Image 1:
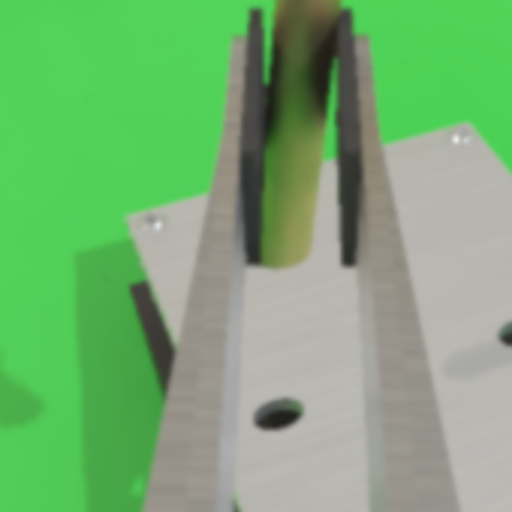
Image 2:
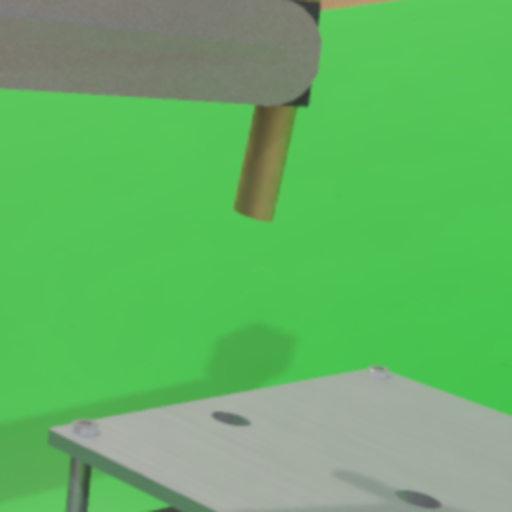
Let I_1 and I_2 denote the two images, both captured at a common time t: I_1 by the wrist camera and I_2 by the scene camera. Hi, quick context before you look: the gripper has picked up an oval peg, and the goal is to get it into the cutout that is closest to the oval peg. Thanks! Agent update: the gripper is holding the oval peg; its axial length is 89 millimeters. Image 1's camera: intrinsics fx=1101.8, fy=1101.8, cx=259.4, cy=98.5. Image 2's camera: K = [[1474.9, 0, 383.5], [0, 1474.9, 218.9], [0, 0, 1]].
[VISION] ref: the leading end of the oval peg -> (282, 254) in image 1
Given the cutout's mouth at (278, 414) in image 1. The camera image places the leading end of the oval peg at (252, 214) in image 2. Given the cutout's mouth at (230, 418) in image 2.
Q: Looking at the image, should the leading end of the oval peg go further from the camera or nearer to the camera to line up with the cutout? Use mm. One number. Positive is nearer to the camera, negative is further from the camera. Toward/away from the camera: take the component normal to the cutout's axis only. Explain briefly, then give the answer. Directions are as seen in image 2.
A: Image 2: leading end at (252, 214), cutout at (230, 418)
Image 1: leading end at (282, 254), cutout at (278, 414)
Let g be the gap along the axis, d the offset away from image 2's camera, and s the offset to the right in image 2
s ≈ -0.3 mm
In image 2 it looks 46.9 mm out along the axis: 0.95 g + 0.31 d = 46.9
In image 1 it looks 1.3 mm across the axis (right is positive): -0.91 d + 0.42 s = 1.3
Solving: g = 49.9 mm, d = -1.6 mm
So: -1.6

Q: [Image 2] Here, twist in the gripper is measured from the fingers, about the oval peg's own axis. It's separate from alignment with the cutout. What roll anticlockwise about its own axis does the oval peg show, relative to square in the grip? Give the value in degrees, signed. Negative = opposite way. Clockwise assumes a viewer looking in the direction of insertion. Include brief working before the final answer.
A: Across its leading end, its midline runs from (236, 207) to (270, 221)
Square in the fingers, that would run from (244, 207) to (261, 221)
So it's rolled about 25° anticlockwise
So: 25

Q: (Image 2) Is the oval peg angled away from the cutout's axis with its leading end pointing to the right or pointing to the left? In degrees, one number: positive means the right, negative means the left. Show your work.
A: Leading end at (252, 214)
20 mm back along its center line: (270, 130)
If it were straight, that would be at (262, 128)
The difference has a component of 8.3 px to the right
At about 4.4 px/mm, that's 8.3 / 4.4 = 1.9 mm
Its back end leans asin(1.9 / 20) = 5° that way, so its leading end points to the left
So: -5

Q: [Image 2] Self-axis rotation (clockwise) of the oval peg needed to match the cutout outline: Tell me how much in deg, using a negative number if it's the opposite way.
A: 3

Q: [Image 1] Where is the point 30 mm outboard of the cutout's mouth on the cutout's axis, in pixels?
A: (276, 321)

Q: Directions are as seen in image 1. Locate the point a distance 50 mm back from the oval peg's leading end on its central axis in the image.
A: (306, 17)

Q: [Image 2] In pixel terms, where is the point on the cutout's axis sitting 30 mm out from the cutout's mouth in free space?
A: (244, 296)

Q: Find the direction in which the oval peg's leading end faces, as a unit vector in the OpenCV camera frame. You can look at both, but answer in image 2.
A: [-0.22, 0.95, 0.21]

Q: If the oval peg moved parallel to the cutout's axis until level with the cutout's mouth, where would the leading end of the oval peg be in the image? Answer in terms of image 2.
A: (229, 420)

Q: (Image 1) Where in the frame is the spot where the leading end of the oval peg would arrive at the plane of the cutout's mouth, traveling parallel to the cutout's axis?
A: (284, 417)
